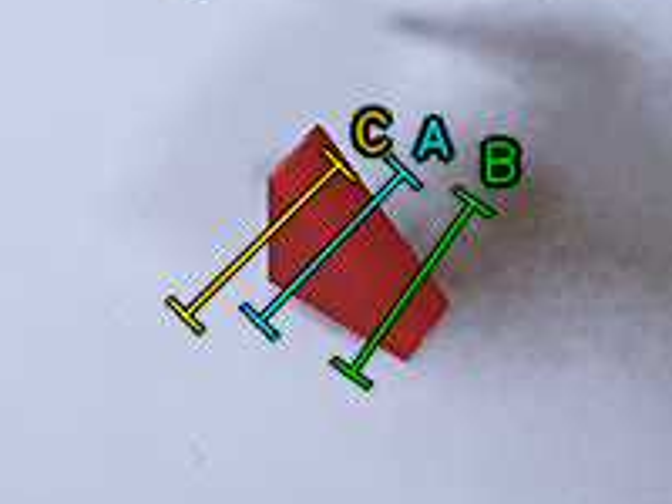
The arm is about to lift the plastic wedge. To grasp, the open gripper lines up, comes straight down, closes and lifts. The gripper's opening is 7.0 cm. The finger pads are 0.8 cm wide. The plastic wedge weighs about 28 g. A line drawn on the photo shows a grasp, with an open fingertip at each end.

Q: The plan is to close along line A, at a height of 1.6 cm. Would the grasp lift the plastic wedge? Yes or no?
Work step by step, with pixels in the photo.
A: Open fingertips: (259, 321) and (403, 172)
Way in: clear.
The fingers overlap it by 2.4 cm from their tips.
Width at the pads: 2.3 cm
Once gripped, the pads press on it head-on.
Weight: about 28 g
Center of mass: (339, 248), 0.2 cm horizontally from the middle of where it's gripped
The pads can hold that.
Answer: Yes
